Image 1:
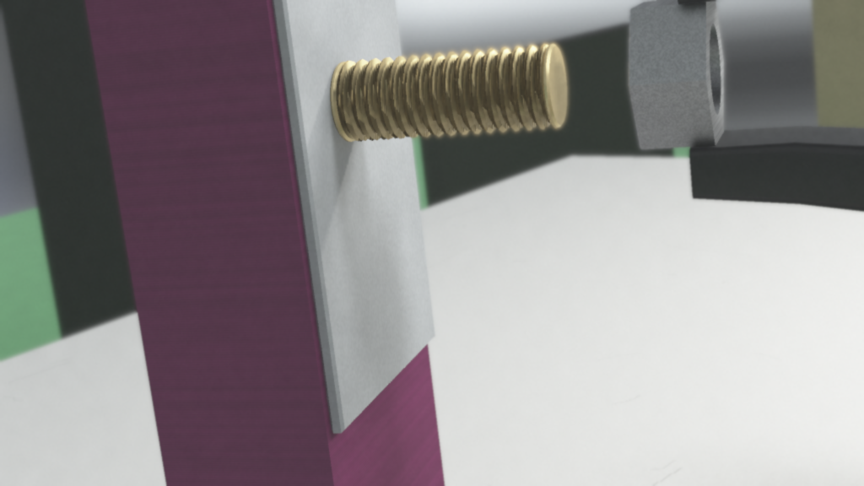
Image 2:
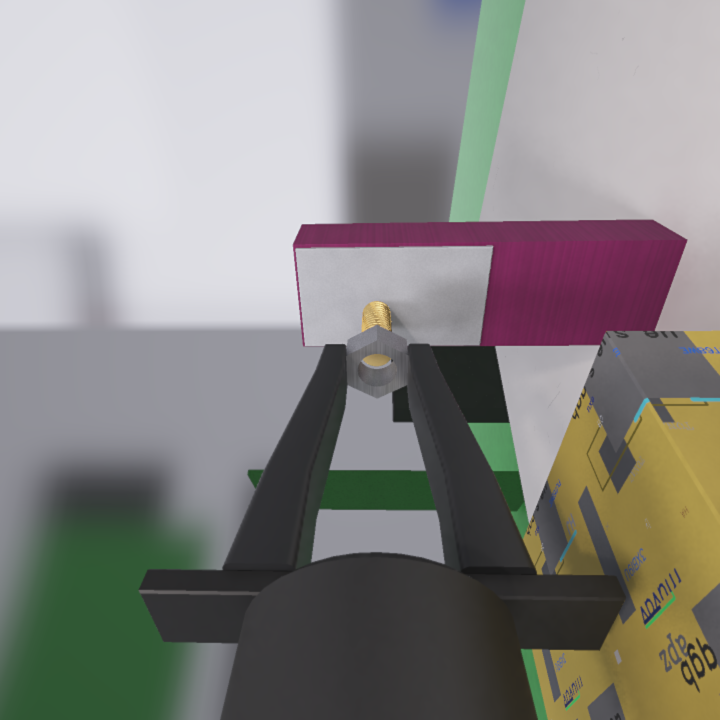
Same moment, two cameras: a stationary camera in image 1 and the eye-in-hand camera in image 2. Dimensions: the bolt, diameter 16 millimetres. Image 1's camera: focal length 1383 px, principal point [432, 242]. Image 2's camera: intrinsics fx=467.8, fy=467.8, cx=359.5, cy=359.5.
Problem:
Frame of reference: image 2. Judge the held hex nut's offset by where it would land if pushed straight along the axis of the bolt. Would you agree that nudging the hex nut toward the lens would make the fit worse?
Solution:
Yes
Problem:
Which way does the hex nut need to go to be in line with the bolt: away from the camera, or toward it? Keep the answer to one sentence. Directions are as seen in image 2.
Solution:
It needs to go away from the camera.
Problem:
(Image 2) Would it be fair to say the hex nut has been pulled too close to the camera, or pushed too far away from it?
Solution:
pulled
